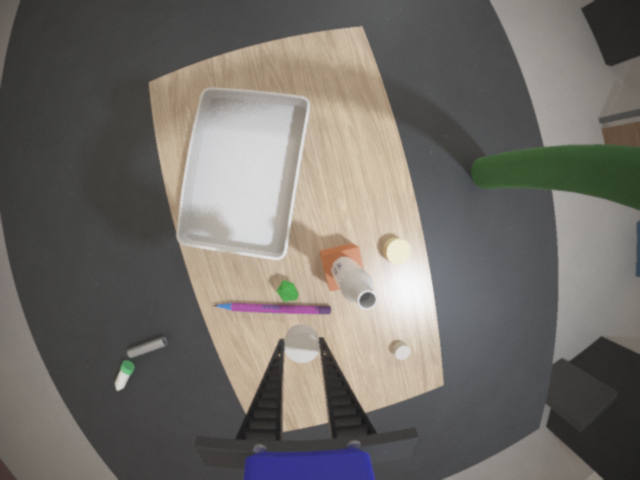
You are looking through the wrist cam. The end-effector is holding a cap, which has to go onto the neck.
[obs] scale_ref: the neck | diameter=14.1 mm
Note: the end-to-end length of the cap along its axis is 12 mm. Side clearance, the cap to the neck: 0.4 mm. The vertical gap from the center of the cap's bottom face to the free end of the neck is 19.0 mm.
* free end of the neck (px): (367, 300)
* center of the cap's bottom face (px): (301, 338)
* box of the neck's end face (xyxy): [357, 290, 377, 309]
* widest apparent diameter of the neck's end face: 21 px
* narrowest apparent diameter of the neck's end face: 19 px
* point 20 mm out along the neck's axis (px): (375, 310)
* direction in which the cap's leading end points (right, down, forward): [-0.07, -0.11, 0.99]
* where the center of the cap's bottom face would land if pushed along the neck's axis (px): (301, 326)
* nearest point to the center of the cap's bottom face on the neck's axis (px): (374, 309)
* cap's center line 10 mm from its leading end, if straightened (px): (301, 346)
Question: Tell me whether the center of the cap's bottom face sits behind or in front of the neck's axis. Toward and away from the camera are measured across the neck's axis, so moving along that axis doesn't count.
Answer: behind
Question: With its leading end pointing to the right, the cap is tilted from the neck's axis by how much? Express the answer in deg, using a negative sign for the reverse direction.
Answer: 0
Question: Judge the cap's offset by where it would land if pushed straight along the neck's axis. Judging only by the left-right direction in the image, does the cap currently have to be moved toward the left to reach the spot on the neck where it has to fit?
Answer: No
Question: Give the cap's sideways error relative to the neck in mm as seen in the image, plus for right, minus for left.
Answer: -47.8 mm
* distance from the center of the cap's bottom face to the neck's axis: 47.8 mm
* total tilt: 0°
